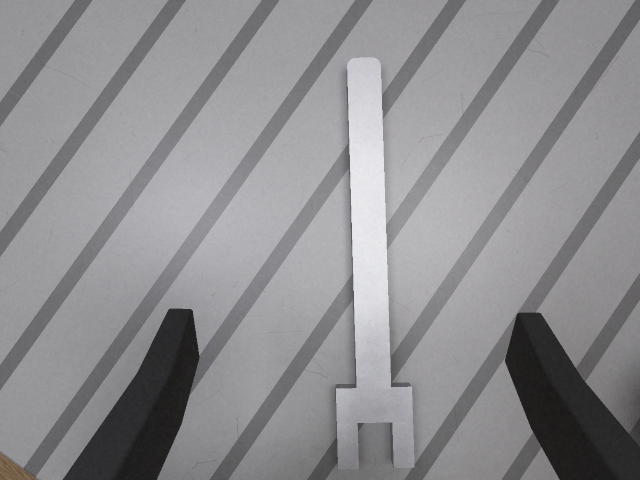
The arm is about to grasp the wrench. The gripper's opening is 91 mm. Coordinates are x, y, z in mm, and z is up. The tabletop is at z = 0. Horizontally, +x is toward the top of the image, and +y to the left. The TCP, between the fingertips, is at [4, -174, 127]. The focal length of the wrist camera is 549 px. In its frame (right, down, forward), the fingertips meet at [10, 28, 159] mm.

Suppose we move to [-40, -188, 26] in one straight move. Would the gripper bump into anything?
No

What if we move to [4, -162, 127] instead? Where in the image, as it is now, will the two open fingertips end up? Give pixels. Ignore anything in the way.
[154, 335] and [468, 338]

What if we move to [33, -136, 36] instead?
[159, 246] and [357, 248]

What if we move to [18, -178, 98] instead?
[227, 283] and [493, 286]

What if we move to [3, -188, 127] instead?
[243, 339] and [558, 342]

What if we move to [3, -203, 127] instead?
[294, 339] and [609, 342]

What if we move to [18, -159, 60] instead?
[197, 280] and [417, 283]

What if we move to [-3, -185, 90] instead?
[251, 342] and [506, 345]
